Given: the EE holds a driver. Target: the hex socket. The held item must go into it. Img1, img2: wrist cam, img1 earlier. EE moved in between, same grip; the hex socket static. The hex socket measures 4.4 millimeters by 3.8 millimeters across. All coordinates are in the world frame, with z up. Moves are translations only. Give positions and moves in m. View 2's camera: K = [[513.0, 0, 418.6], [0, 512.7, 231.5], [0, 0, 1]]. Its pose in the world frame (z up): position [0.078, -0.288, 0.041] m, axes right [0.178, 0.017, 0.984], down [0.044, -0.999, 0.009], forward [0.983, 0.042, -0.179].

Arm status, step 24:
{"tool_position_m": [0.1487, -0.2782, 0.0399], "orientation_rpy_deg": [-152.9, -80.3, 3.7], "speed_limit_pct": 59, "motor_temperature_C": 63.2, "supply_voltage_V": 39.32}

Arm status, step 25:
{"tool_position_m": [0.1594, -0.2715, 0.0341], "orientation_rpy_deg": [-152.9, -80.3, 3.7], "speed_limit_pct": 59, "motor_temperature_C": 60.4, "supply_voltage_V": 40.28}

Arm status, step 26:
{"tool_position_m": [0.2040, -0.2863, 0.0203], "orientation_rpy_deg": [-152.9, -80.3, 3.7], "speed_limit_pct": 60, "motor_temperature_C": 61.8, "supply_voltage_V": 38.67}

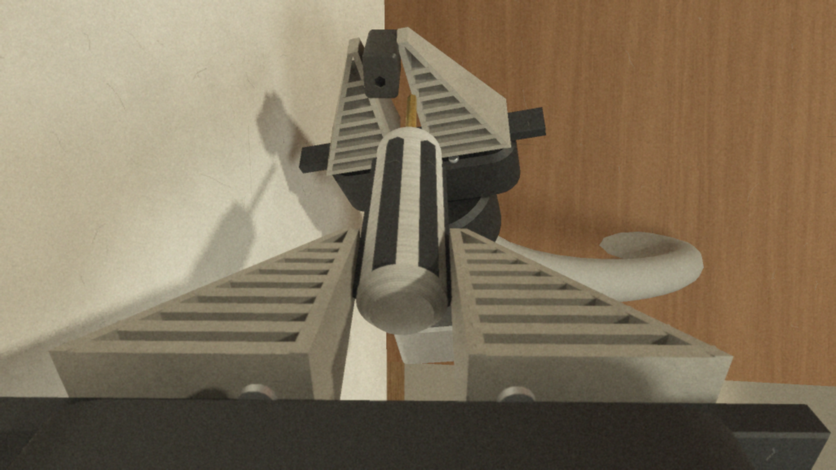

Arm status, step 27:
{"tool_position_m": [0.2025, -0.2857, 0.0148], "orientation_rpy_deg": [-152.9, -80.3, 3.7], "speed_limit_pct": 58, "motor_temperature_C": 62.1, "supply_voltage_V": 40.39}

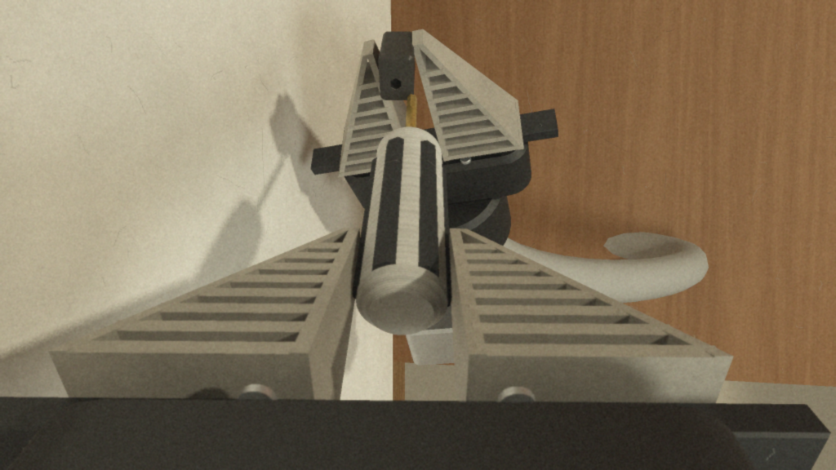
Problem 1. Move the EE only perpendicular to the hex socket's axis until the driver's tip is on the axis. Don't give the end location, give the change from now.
[-0.0038, 0.0031, -0.0055]

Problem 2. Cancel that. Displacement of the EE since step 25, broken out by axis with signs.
[0.0431, -0.0142, -0.0193]
